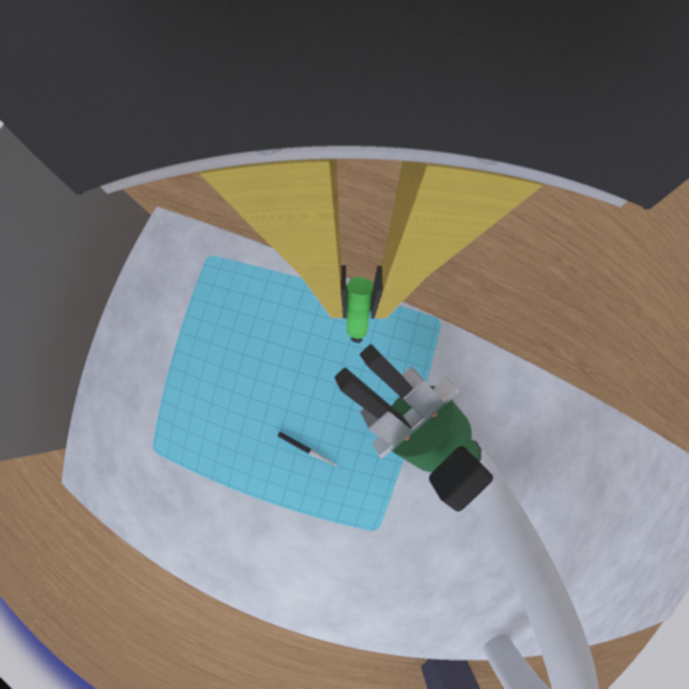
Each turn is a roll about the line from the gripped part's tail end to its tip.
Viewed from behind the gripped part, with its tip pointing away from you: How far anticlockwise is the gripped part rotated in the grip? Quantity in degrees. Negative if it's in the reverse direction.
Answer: -12
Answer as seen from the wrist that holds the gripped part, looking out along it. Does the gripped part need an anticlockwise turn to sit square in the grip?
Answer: yes
